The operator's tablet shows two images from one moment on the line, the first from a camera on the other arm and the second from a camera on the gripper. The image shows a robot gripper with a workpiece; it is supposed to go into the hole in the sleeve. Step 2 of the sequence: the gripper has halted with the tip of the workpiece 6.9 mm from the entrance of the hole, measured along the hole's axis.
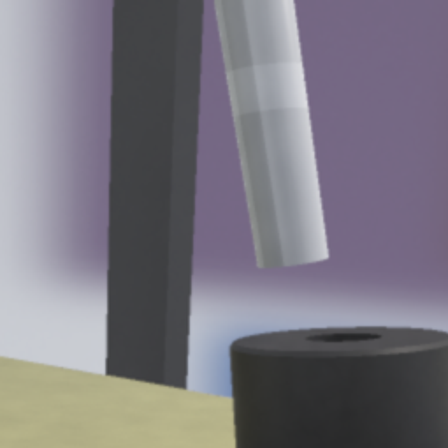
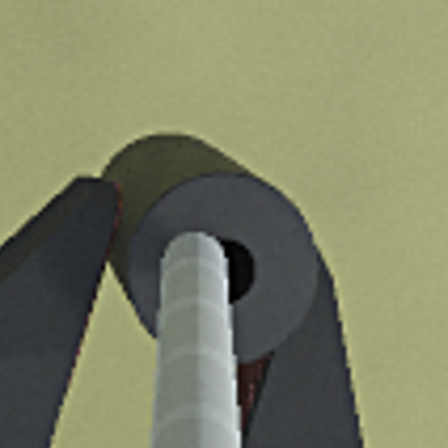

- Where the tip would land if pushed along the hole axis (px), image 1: [296, 337]

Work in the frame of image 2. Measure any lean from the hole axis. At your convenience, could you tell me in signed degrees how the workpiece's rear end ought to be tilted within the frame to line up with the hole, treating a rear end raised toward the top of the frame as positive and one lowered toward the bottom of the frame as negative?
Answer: +3°

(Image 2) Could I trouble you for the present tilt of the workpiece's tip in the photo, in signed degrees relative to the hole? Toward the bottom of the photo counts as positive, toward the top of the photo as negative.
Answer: -3°
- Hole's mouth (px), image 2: [223, 271]
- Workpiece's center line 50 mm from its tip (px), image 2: [195, 393]
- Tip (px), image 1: [293, 261]
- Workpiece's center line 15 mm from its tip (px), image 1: [266, 84]
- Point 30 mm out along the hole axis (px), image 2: [268, 320]

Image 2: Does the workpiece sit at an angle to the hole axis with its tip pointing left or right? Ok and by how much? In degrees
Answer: Right, 7 deg

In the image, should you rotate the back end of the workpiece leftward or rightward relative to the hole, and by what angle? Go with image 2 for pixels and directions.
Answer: Rightward, 7°

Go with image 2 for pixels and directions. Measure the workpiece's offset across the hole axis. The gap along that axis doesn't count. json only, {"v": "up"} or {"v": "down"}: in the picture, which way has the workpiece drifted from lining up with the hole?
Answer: {"v": "up"}
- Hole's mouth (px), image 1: [343, 337]
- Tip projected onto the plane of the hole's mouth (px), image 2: [186, 254]
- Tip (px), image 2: [194, 263]

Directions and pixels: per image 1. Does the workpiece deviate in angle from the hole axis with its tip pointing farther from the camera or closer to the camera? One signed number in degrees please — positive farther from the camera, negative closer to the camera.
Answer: 5

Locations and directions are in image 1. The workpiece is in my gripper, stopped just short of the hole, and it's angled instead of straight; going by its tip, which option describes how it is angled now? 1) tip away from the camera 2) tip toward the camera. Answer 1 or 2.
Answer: 1
